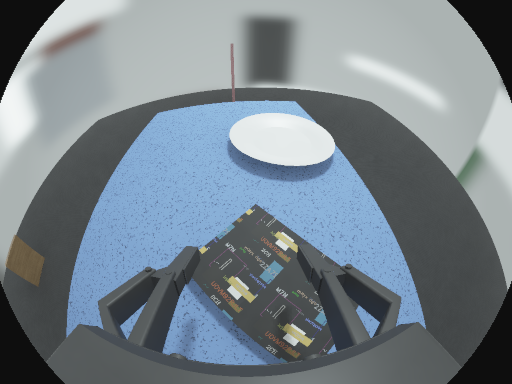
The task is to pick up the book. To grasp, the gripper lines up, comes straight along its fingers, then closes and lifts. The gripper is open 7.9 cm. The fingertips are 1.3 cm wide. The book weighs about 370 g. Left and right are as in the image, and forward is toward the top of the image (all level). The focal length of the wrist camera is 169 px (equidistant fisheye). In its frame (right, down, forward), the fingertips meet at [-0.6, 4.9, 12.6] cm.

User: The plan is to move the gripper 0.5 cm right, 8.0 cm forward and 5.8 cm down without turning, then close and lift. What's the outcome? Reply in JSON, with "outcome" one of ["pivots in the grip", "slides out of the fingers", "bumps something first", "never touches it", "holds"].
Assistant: {"outcome": "slides out of the fingers"}

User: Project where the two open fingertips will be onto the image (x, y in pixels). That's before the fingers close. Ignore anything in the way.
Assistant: [224, 213] and [283, 212]

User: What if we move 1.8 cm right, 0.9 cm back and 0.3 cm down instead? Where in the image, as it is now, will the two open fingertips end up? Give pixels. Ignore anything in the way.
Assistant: [220, 267] and [318, 261]

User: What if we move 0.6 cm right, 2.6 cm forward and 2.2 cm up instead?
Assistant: [204, 212] and [305, 210]

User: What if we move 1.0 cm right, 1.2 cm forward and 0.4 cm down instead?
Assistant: [213, 243] and [305, 240]

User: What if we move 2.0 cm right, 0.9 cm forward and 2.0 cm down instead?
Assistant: [227, 253] and [311, 250]

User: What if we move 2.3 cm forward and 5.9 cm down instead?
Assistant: [216, 253] and [283, 252]

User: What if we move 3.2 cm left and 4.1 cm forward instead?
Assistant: [176, 211] and [257, 211]

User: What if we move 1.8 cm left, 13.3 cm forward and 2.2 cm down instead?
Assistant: [210, 167] and [266, 166]

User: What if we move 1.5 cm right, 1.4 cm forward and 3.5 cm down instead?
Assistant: [224, 253] and [301, 250]
